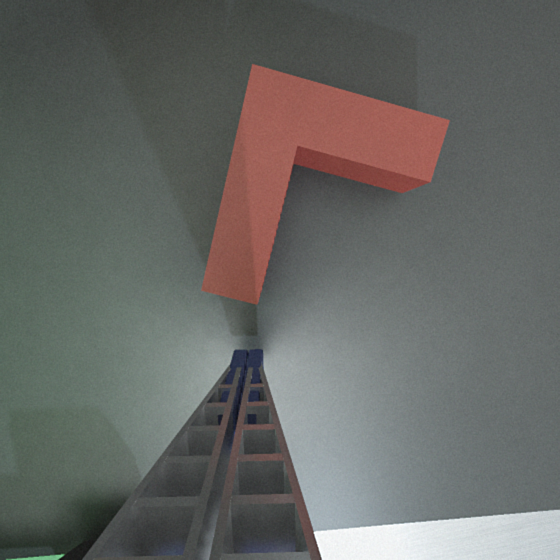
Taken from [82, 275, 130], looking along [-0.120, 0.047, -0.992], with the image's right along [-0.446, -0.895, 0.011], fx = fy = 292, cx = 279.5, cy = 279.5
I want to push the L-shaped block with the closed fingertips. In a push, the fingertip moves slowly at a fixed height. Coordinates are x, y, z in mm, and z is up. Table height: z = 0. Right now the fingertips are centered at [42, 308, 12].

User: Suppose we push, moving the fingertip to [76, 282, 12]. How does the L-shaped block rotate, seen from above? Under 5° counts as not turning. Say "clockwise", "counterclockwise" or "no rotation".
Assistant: no rotation
